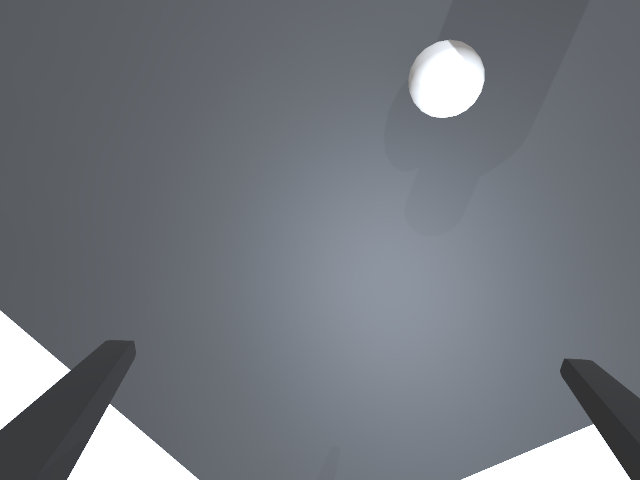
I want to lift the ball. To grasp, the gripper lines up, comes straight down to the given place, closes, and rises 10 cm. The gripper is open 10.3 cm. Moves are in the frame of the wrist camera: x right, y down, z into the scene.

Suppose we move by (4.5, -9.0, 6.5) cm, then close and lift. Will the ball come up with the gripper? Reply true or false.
false

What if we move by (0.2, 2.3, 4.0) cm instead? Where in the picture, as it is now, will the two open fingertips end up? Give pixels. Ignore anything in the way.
(193, 386) and (500, 398)

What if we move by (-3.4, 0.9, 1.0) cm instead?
(21, 372) and (411, 388)

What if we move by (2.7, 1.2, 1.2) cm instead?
(253, 379) and (635, 395)

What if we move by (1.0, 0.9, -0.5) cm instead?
(171, 392) and (618, 410)
